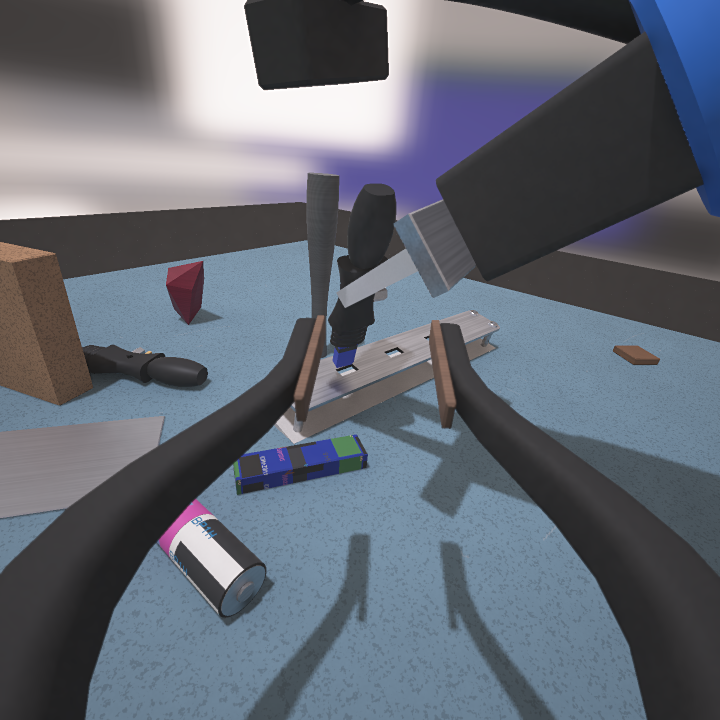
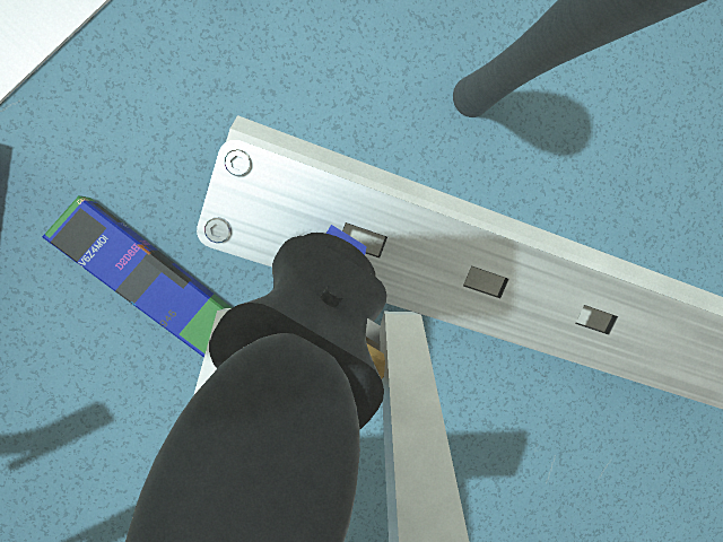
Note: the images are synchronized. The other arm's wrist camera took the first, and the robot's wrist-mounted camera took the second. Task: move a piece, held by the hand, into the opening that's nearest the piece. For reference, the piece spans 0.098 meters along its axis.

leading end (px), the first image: x=342, y=363
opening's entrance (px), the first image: x=347, y=369
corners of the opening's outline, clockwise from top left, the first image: x=335, y=369, x=351, y=363, x=358, y=369, x=342, y=375
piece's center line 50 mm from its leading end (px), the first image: x=357, y=291
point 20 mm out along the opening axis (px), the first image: x=353, y=340
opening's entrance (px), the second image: x=362, y=240
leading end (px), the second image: x=345, y=241
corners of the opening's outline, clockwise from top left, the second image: x=345, y=223, x=386, y=237, x=379, y=257, x=338, y=243
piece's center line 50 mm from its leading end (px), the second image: x=316, y=319
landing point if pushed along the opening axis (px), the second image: x=343, y=236
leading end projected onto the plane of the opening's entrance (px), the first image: x=340, y=373

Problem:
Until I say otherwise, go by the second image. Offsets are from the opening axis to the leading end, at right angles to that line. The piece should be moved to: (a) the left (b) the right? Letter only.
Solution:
b

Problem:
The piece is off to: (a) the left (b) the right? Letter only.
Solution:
a

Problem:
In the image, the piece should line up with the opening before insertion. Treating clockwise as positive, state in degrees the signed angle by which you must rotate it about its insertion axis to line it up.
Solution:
-12°

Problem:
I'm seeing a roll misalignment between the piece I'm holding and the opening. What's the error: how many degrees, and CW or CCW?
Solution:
12° CW

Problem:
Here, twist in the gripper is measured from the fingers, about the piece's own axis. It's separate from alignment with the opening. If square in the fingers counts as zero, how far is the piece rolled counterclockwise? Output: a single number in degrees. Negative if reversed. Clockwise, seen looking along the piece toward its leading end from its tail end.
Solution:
-29

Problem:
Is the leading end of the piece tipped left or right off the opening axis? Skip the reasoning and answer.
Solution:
right

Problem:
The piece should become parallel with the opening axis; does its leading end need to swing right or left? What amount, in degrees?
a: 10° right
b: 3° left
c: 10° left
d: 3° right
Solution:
c

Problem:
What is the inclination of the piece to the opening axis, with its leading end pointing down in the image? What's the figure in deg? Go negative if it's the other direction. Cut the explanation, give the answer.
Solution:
-4

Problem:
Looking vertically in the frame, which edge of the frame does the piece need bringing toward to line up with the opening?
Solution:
The bottom edge

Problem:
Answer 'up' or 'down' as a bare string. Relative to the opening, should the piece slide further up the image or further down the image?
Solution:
down

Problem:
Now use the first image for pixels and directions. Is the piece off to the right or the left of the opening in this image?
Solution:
The left

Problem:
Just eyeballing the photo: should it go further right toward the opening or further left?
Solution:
It should go further right.

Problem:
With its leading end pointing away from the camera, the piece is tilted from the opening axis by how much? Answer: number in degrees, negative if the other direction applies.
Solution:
11

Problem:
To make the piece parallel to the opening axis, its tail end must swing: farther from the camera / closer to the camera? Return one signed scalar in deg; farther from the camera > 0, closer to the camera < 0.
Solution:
11
